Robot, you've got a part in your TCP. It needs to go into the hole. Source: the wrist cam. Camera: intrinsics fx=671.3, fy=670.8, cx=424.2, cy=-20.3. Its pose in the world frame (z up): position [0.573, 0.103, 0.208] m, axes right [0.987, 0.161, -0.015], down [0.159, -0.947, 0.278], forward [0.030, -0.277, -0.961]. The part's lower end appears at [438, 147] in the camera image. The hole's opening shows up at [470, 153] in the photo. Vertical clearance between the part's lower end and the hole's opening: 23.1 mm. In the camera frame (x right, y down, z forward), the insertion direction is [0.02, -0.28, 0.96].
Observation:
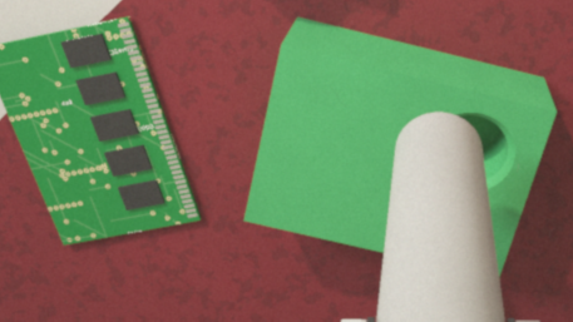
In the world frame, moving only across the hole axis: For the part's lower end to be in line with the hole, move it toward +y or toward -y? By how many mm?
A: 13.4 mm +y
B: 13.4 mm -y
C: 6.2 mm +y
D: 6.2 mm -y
B

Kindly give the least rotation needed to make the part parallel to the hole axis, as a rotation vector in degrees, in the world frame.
[0, 0, 0]

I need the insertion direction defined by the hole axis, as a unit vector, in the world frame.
[0.00, 0.00, -1.00]

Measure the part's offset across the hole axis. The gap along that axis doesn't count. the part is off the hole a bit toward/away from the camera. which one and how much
toward, 15.8 mm

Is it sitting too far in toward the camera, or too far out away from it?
Too far in toward the camera
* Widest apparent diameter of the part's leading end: 71 px
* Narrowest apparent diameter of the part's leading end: 63 px
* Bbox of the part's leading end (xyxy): [403, 115, 474, 178]
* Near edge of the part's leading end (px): [436, 115]
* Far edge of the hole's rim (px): [471, 186]
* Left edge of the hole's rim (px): [431, 154]
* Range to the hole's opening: 21.4 cm
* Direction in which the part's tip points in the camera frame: [0.02, -0.28, 0.96]
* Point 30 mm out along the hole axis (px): [475, 212]
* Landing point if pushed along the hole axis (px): [438, 108]
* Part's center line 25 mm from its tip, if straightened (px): [439, 203]
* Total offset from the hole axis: 18.1 mm
